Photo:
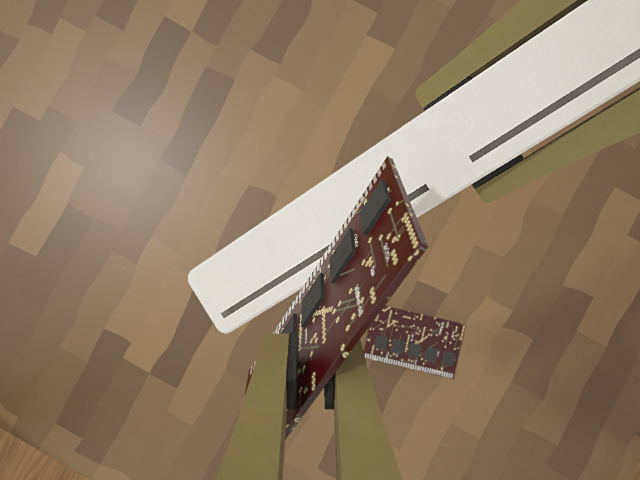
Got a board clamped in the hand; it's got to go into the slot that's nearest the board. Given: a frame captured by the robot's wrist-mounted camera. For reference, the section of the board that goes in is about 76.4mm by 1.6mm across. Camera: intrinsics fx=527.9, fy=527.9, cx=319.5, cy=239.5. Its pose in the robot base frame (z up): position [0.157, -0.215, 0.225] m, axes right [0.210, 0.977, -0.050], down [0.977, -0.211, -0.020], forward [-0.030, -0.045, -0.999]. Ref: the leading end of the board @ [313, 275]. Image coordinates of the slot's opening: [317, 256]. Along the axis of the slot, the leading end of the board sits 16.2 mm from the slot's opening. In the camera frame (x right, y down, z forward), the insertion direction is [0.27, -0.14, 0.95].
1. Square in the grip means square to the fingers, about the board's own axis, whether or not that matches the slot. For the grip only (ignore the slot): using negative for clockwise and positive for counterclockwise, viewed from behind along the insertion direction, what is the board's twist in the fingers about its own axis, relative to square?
-28°

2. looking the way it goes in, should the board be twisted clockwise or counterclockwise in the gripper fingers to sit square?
counterclockwise

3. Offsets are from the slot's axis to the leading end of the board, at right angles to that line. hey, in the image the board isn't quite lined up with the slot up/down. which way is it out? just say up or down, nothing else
down

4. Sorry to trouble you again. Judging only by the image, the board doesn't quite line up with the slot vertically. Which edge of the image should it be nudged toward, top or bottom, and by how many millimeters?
Top, 2.4 mm

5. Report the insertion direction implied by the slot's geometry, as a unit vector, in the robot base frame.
[-0.11, 0.25, -0.96]

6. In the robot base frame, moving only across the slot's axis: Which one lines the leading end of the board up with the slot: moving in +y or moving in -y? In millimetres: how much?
-y, 2.7 mm

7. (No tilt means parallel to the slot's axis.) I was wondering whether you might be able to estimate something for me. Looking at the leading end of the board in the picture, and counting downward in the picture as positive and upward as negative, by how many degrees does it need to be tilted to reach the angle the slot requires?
+19°

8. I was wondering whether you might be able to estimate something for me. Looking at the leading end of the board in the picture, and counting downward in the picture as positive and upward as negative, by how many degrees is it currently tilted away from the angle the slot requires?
-19°

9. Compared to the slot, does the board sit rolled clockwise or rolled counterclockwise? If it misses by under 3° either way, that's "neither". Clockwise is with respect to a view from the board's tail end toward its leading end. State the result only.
Counterclockwise

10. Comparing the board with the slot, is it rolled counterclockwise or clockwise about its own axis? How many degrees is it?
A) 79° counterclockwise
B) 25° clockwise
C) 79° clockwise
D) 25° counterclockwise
D

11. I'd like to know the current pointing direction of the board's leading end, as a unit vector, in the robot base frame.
[-0.47, 0.05, -0.88]

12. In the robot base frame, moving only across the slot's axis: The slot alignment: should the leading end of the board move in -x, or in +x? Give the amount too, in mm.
-x, 3.2 mm

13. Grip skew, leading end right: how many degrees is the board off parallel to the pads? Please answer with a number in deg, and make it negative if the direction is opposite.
0

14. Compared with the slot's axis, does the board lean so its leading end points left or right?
Left

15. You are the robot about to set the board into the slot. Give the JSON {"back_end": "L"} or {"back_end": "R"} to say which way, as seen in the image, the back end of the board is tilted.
{"back_end": "R"}

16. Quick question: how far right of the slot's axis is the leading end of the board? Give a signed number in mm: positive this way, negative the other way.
+3.5

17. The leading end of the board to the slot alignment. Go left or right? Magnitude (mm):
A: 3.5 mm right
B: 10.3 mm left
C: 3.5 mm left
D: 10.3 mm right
C

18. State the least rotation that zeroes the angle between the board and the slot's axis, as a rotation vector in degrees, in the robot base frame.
[10, -21, -7]
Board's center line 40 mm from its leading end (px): [312, 377]
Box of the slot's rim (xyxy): [223, 185, 425, 316]
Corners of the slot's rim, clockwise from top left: [223, 311], [421, 185], [425, 192], [226, 316]
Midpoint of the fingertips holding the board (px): [311, 345]
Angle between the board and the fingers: 0°
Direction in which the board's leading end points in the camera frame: [-0.01, -0.46, 0.89]
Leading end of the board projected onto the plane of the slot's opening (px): [328, 264]
